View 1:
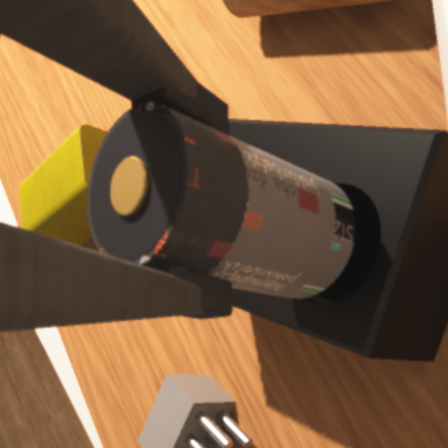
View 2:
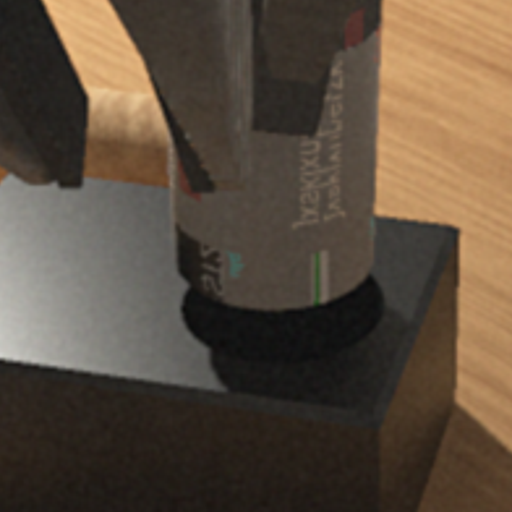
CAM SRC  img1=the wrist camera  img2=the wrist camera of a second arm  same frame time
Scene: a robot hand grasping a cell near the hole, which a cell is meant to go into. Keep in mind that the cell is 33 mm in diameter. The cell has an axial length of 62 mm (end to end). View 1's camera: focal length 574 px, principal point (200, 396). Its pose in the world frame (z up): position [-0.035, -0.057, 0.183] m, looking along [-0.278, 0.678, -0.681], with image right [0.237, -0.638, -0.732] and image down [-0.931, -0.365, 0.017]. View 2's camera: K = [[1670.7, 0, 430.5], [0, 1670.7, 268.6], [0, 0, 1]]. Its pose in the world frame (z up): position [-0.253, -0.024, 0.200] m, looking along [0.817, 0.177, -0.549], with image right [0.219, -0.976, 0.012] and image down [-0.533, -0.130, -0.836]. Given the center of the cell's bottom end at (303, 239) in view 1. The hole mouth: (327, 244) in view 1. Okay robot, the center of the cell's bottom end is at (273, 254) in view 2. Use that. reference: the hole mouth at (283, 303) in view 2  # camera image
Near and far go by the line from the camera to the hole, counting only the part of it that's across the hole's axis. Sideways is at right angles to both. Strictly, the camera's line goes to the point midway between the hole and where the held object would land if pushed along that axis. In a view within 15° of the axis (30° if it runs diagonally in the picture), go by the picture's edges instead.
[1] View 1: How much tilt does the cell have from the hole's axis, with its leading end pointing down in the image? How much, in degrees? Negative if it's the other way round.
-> +1
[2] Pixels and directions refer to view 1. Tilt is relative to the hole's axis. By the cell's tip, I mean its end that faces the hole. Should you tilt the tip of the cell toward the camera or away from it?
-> toward
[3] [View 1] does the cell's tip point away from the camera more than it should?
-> yes
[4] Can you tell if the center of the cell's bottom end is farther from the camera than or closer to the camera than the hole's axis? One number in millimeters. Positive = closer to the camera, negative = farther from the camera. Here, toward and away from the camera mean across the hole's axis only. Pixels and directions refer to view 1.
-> -1.1
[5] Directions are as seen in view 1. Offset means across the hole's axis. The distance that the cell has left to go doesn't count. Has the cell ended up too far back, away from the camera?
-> Yes
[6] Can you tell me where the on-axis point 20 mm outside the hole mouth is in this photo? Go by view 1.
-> (283, 232)
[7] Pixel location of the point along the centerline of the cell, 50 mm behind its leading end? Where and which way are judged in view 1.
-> (171, 199)
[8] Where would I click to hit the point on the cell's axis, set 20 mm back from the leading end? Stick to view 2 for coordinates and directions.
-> (273, 148)
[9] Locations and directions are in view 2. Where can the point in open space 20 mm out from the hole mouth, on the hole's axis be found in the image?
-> (278, 201)
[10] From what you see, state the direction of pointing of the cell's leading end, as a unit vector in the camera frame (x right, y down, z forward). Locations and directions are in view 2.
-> [-0.05, 0.84, 0.54]
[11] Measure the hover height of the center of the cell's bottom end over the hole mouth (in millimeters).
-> 9.9 mm
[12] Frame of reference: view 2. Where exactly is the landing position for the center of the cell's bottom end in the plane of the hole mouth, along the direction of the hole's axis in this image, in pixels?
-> (275, 304)
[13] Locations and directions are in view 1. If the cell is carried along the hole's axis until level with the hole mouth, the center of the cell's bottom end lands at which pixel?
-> (323, 245)
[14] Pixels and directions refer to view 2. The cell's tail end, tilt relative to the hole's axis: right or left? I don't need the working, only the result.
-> Right
